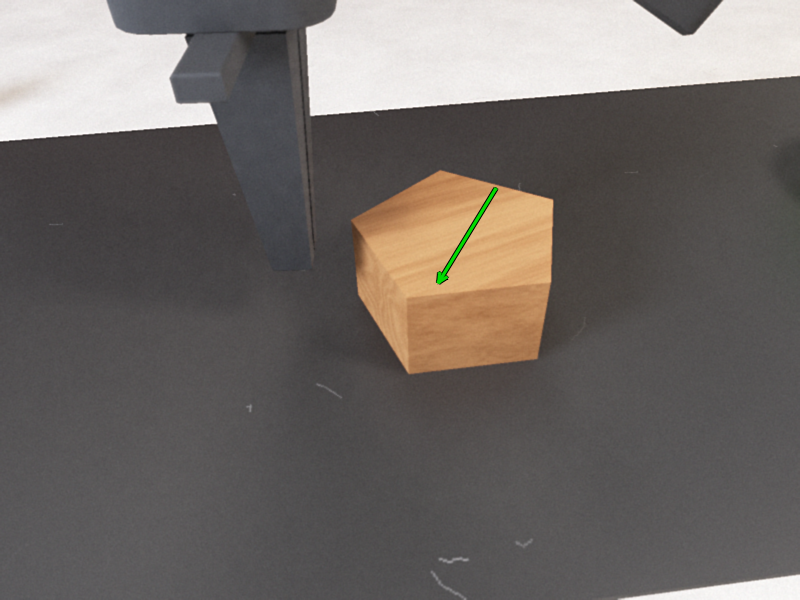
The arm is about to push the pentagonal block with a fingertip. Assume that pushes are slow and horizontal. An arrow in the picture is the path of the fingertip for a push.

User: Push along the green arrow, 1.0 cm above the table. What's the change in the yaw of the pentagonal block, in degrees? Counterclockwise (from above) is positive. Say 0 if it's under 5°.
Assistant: 30
